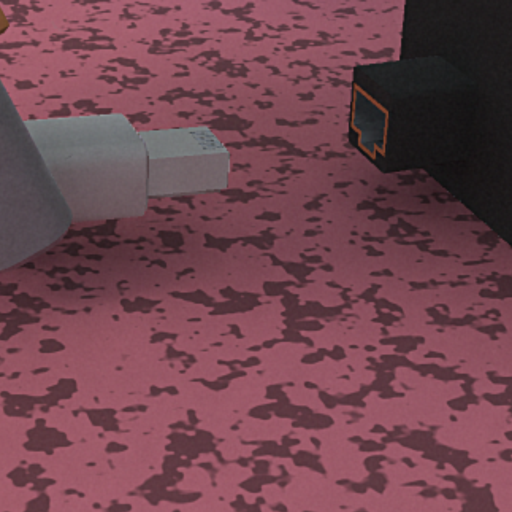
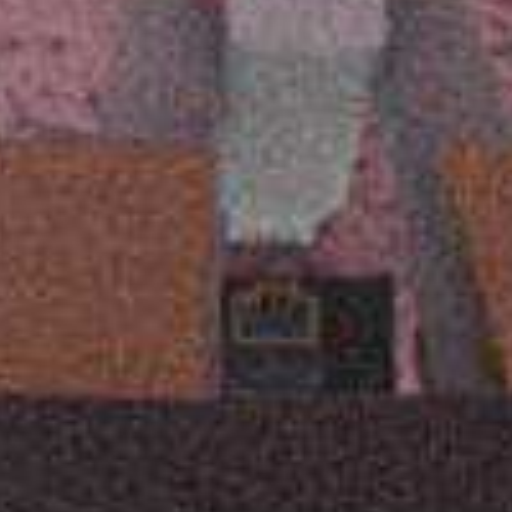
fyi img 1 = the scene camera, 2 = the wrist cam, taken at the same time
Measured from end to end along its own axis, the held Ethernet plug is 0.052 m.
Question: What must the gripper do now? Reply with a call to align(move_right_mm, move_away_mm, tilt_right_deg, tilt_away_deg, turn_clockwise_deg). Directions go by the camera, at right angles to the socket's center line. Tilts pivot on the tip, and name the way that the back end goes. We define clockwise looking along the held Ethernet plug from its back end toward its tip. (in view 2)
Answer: align(2.6, -1.7, -2, 2, 1)
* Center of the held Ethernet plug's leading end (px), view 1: (217, 156)
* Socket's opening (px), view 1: (369, 119)
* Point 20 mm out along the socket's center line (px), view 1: (267, 133)
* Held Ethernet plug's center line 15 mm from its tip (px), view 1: (134, 164)
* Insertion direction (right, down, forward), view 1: [0.92, -0.18, 0.35]
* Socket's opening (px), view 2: (275, 318)
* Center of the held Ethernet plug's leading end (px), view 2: (268, 221)
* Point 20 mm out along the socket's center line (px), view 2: (281, 265)
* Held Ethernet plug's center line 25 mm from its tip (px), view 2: (284, 132)
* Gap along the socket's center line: 30.2 mm
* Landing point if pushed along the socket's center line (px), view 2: (260, 308)
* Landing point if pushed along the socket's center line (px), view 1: (374, 134)
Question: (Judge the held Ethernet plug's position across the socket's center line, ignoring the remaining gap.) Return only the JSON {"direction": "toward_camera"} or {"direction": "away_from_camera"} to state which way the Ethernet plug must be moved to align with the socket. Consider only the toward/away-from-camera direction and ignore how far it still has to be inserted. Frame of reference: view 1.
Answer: {"direction": "away_from_camera"}
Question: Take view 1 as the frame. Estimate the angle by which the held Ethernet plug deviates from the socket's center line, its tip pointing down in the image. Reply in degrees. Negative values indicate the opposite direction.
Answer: 2.7
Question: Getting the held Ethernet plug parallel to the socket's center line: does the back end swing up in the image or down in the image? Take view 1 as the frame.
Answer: Down
